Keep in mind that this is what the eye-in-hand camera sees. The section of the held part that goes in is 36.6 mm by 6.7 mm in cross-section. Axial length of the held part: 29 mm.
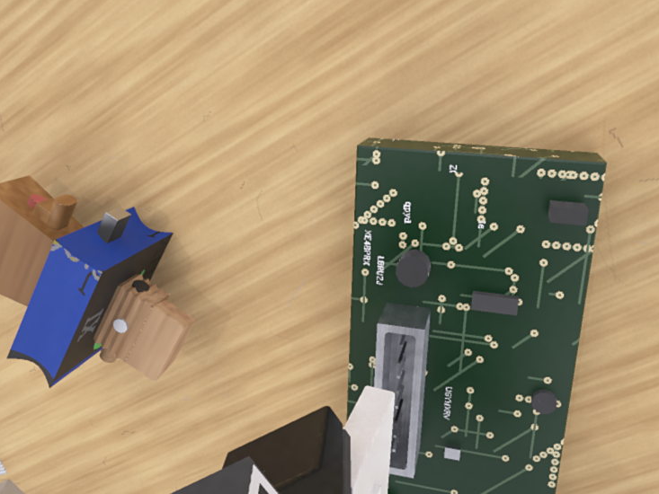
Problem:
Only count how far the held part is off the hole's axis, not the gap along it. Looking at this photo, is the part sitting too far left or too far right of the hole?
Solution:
It's sitting too far left.
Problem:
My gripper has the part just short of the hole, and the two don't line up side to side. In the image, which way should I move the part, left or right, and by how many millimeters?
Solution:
Right, 1.0 mm
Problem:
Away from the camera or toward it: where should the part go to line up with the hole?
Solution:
Toward it
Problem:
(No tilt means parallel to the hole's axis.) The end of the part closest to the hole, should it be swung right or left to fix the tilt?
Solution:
It should be swung left.
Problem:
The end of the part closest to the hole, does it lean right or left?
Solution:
It leans right.
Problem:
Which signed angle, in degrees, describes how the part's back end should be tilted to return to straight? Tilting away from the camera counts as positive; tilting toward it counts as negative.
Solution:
-6°
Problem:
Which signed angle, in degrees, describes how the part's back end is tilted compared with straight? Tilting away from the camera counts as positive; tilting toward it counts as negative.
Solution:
+6°
